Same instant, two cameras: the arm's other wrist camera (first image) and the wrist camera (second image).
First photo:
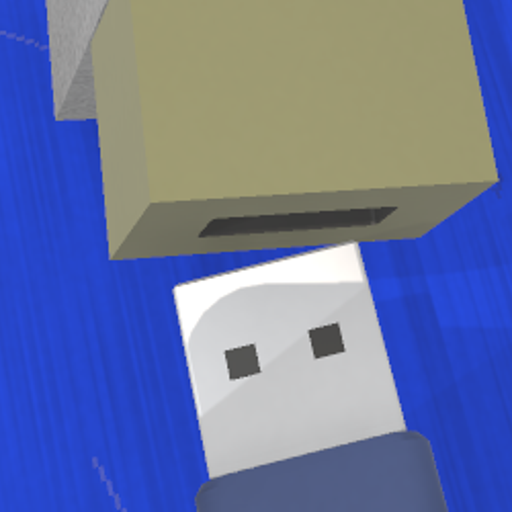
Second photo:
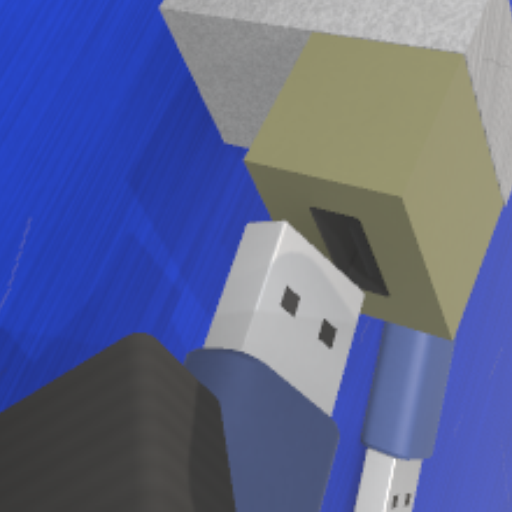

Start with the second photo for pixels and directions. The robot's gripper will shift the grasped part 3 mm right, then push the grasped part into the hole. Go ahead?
No. Swing the grasped part's tail end 7° left, pivoting on its tip. Twist it 20° clockwise, as seen from its tail end. Then make that move, and guide it straight in.
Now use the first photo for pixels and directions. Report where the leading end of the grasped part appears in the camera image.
(267, 270)
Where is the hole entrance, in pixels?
(297, 221)
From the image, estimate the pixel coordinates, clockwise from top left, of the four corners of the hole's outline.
(212, 218), (400, 206), (376, 225), (195, 237)
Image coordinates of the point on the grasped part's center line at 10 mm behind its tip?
(303, 429)
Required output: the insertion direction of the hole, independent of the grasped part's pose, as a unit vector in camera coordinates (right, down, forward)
[-0.13, -0.90, 0.42]
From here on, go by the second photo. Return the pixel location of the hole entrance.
(350, 252)
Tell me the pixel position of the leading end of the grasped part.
(307, 257)
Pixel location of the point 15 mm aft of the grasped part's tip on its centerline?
(254, 424)
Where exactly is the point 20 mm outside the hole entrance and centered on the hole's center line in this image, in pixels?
(254, 465)
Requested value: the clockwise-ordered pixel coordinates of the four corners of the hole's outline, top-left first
(307, 205), (359, 218), (391, 298), (342, 283)
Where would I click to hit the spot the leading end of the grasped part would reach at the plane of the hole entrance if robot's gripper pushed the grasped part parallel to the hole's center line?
(317, 234)
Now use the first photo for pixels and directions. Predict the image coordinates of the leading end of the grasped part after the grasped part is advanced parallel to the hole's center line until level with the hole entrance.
(262, 234)
